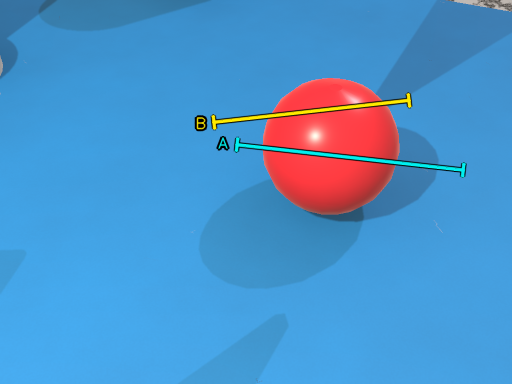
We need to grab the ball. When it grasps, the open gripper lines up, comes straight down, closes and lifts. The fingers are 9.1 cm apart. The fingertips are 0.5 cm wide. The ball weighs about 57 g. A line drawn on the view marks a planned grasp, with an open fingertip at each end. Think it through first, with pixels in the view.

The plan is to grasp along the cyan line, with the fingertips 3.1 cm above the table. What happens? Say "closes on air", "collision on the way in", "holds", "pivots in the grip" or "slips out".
Open fingertips: (237, 144) and (463, 170)
Way in: clear.
The fingers overlap it by 2.5 cm from their tips.
Width at the pads: 5.3 cm
Once gripped, the pads press on it about 20° from head-on.
Weight: about 57 g
Center of mass: (329, 146), 0.9 cm horizontally from the middle of where it's gripped
The pads can hold that.
Answer: holds
